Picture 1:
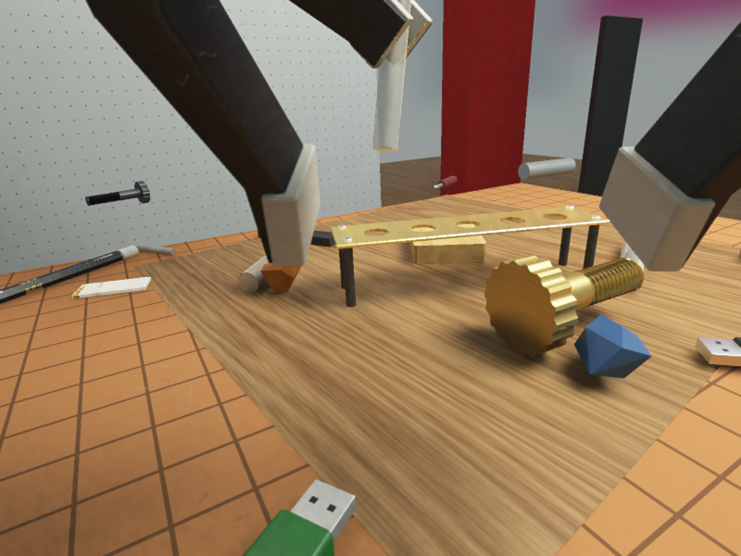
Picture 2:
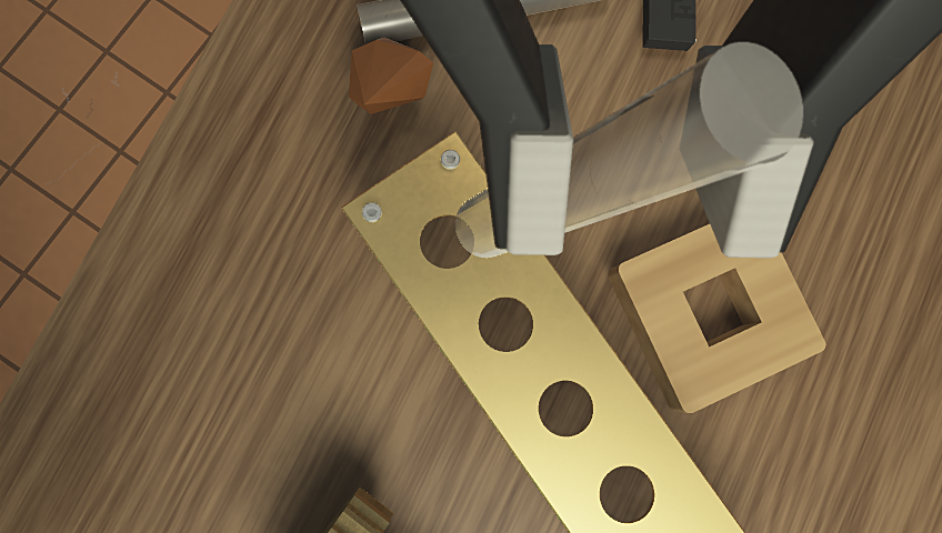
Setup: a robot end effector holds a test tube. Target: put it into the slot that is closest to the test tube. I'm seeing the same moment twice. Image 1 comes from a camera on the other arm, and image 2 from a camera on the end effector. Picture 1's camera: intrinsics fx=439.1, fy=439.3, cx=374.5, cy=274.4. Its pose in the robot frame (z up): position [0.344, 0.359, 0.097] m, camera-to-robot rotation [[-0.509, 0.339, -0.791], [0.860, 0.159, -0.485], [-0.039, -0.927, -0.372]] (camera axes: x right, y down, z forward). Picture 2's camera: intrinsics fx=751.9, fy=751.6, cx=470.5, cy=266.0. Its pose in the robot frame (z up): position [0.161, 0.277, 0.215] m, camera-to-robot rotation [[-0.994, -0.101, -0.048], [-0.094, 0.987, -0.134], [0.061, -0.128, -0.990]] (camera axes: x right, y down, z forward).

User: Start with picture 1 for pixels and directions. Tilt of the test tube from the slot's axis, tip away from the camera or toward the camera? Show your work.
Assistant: If it were straight, the test tube would be seen about 84° from end-on
It's seen about 98° from end-on
Its tail end leans 98 - 84 = 14° away from the camera, so its tip points toward the camera
Final answer: toward

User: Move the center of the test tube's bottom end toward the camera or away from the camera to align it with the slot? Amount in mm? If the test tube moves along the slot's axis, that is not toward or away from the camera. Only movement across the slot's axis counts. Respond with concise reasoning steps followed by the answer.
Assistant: Tip at (384, 150), slot at (376, 232)
Gap along the axis ≈ 39.9 mm
Pushed straight in, it lands at (387, 229)
Its miss has a component of 2.0 px away from the camera
Scale that way ≈ 0.54 px/mm
Offset = 2.0 / 0.54 = 3.7 mm
Final answer: 3.7 mm toward

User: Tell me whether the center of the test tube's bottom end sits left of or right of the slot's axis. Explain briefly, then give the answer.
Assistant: Tip at (384, 150), slot at (376, 232)
Gap along the axis ≈ 39.9 mm
Pushed straight in, it lands at (387, 229)
Its miss has a component of 11.2 px right
Scale that way ≈ 1.94 px/mm
Offset = 11.2 / 1.94 = 5.8 mm
Final answer: right

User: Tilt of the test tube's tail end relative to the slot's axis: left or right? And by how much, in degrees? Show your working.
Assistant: Tip at (384, 150)
30 mm back along its center line: (390, 85)
If it were straight, that would be at (382, 82)
The difference has a component of 8.0 px right
At about 2.14 px/mm, that's 8.0 / 2.14 = 3.7 mm
Its tail end leans asin(3.7 / 30) = 7° that way, so its tip points left
Final answer: 7° right
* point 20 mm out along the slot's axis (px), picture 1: (374, 193)
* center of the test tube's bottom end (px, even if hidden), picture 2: (483, 227)
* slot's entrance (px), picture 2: (447, 241)
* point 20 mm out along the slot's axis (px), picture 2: (449, 226)
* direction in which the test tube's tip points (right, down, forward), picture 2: [-0.33, 0.11, 0.94]
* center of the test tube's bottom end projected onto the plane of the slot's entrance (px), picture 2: (470, 256)

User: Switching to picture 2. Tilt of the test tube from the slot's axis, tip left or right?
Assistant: left

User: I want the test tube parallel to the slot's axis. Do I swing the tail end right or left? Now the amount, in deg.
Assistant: 16° left
